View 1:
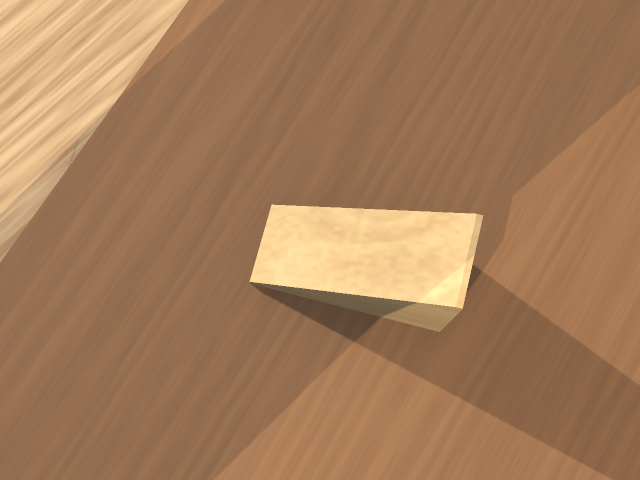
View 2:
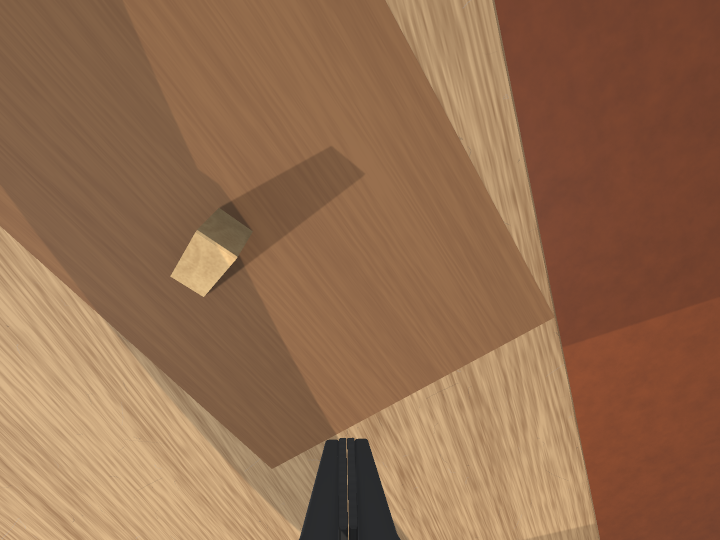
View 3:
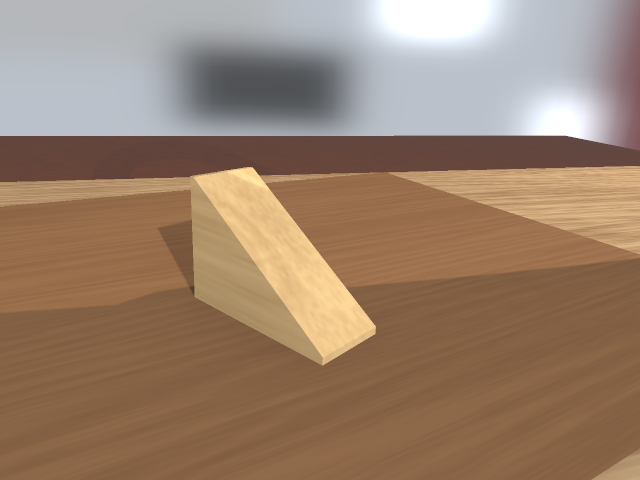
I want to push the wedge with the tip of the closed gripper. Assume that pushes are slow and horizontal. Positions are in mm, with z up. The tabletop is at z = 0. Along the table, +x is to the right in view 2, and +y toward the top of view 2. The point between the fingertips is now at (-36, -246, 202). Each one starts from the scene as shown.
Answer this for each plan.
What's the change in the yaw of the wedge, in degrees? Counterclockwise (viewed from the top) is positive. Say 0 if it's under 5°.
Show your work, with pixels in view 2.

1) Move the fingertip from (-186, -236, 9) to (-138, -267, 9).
Center of mass: (212, 252)
Path: (129, 224) to (206, 263)
Looking along the push, its line passes 14 mm right of the center of mass.
Pushing on the right turns it counterclockwise.
Answer: 38

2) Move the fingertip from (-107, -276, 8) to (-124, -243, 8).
Center of mass: (212, 252)
Path: (249, 272) to (220, 231)
Looking along the push, its line passes 10 mm right of the center of mass.
Pushing on the right turns it counterclockwise.
Answer: 36
